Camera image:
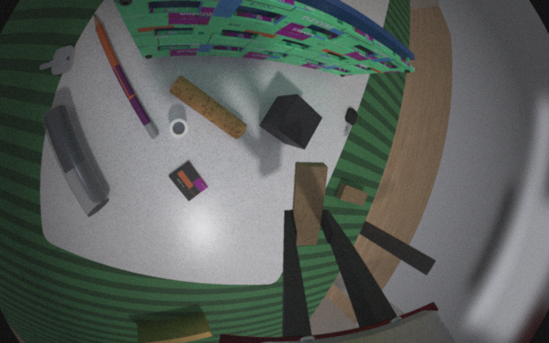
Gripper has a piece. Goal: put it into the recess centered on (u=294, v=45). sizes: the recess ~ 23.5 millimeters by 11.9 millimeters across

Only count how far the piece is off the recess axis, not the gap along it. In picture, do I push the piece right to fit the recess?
No
